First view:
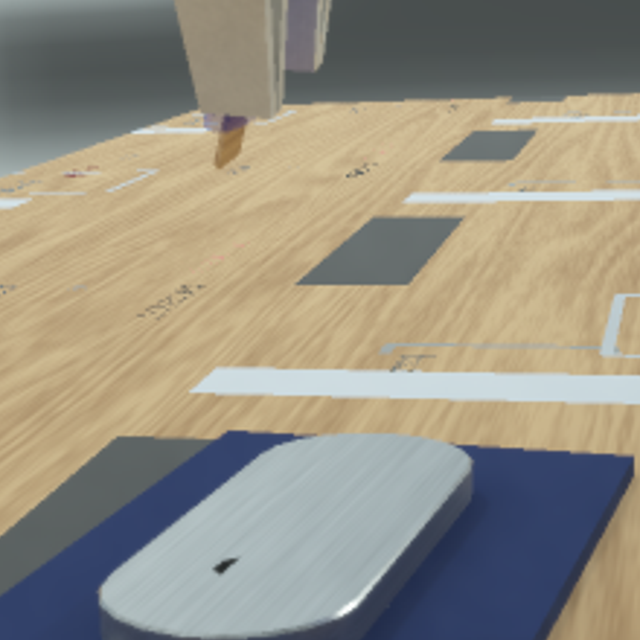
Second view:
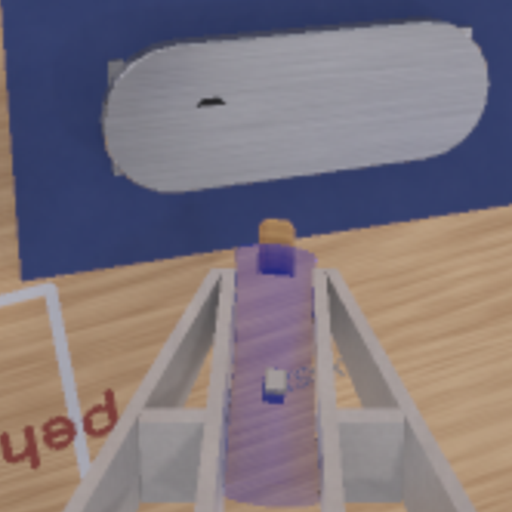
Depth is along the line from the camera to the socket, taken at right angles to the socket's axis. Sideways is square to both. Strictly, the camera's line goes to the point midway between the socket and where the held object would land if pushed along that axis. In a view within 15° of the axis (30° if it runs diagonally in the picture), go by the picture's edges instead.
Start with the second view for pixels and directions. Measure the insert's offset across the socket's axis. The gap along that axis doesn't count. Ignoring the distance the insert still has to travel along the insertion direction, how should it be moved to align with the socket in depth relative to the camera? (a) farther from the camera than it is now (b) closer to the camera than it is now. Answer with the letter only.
b

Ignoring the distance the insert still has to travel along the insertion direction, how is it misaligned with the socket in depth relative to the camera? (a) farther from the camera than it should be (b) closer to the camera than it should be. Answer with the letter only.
a

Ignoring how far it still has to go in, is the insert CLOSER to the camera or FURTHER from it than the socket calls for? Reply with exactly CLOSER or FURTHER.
FURTHER

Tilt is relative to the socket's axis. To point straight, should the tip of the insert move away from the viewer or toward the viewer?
away

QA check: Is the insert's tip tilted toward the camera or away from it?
The tip is tilted 12° toward the camera.

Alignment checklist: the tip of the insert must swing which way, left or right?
left
